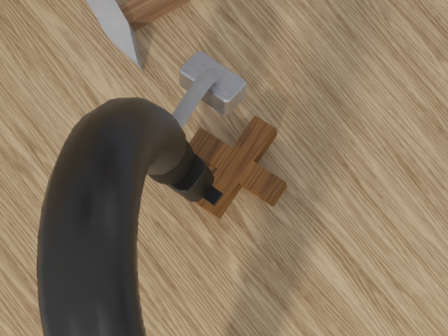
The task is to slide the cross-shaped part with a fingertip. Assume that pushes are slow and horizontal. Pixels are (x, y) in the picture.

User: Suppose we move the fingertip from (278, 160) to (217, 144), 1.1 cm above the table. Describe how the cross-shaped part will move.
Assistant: It slides, and turns counterclockwise by about 45° (seen from above).
